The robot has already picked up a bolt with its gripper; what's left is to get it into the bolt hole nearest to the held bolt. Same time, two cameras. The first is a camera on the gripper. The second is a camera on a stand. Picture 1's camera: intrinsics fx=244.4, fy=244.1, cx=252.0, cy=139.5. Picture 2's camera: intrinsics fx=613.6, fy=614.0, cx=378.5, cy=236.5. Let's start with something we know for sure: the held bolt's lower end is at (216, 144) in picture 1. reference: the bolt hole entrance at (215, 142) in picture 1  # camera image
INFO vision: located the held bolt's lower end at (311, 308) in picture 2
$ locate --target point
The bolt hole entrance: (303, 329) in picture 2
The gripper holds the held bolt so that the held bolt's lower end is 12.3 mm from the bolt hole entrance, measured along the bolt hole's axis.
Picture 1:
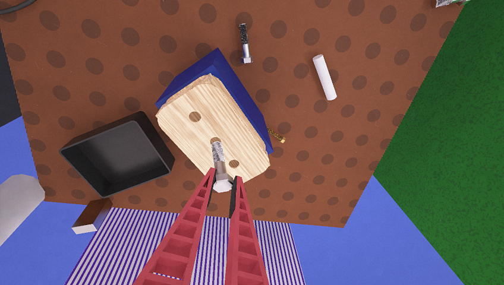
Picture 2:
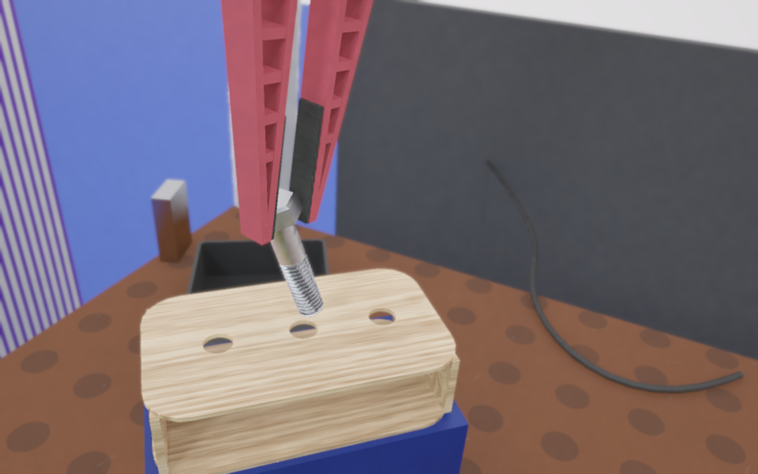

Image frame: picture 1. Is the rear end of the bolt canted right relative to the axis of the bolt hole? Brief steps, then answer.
Leading end at (216, 144)
30 mm back along its center line: (220, 169)
If it were straight, that would be at (214, 163)
The difference has a component of 6.3 px right
At about 1.21 px/mm, that's 6.3 / 1.21 = 5.2 mm
Its rear end leans asin(5.2 / 30) = 10° that way, so its leading end points left
Answer: yes
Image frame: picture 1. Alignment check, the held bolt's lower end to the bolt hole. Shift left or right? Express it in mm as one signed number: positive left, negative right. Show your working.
Leading end at (216, 144), bolt hole at (215, 142)
Gap along the axis ≈ 12.3 mm
Pushed straight in, it lands at (217, 138)
Its miss has a component of 1.3 px right
Scale that way ≈ 1.04 px/mm
Offset = 1.3 / 1.04 = 1.2 mm
Answer: 1.2
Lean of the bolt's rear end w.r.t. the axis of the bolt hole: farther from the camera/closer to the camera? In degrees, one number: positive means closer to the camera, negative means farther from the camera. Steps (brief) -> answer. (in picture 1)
Leading end at (216, 144)
30 mm back along its center line: (220, 169)
If it were straight, that would be at (214, 163)
The difference has a component of 6.8 px farther from the camera
At about 0.99 px/mm, that's 6.8 / 0.99 = 6.9 mm
Its rear end leans asin(6.9 / 30) = 13° that way, so its leading end points closer to the camera
Answer: -13
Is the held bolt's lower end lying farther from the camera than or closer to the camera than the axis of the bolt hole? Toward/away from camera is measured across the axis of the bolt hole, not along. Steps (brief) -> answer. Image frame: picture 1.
Picture 1: leading end at (216, 144), bolt hole at (215, 142)
Picture 2: leading end at (311, 308), bolt hole at (303, 329)
Let g be the gap along the axis, d the offset away from picture 1's camera, and s the offset to the right in picture 1
s ≈ 1.3 mm
In picture 1 it looks 2.6 mm out along the axis: 0.5 g + 0.87 d = 2.6
In picture 2 it looks 7.6 mm out along the axis: 0.77 g + 0.3 d - 0.56 s = 7.6
Solving: g = 12.4 mm, d = -4.2 mm
Answer: closer
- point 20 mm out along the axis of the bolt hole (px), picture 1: (214, 152)
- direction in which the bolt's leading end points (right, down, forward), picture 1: [-0.21, -0.68, 0.70]
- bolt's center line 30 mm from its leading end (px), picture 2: (286, 243)
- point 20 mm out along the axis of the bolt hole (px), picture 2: (303, 286)
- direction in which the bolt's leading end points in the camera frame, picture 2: [0.22, 0.80, 0.56]
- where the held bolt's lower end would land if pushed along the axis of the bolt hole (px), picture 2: (311, 334)
